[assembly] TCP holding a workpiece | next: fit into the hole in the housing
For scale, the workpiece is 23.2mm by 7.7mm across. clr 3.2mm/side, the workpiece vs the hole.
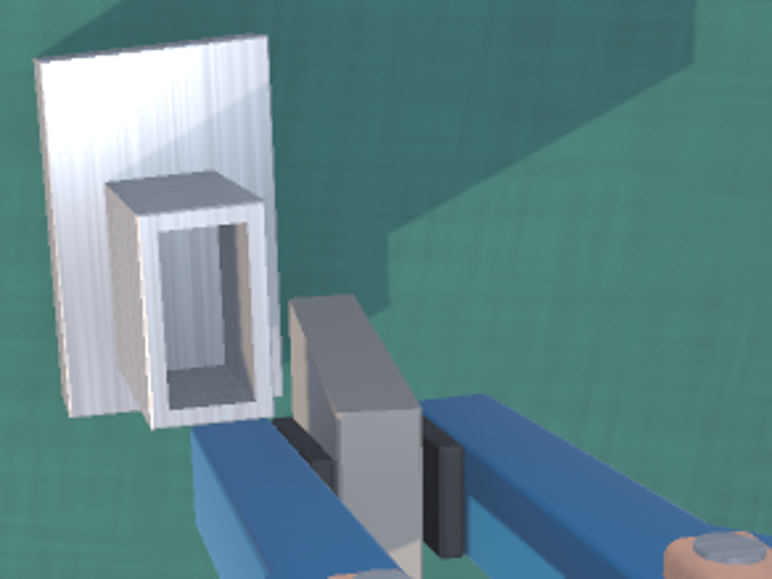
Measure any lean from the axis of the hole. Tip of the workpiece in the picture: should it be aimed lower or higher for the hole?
lower
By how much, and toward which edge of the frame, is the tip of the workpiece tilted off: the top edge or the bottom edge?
2.7° toward the top edge
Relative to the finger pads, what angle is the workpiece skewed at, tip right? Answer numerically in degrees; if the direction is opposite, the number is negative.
10.5
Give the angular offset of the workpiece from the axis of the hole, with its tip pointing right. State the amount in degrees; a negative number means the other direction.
8.6
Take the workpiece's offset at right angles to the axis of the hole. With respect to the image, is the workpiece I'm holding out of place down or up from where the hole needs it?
up
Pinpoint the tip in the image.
(323, 383)
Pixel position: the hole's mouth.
(207, 318)
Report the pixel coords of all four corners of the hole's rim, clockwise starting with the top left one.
(157, 231), (247, 222), (255, 401), (169, 410)
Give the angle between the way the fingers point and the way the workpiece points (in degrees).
10.6
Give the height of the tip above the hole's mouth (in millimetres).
43.7
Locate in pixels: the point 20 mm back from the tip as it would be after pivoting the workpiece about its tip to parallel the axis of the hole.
(374, 432)
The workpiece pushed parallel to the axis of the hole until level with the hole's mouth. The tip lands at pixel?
(243, 307)
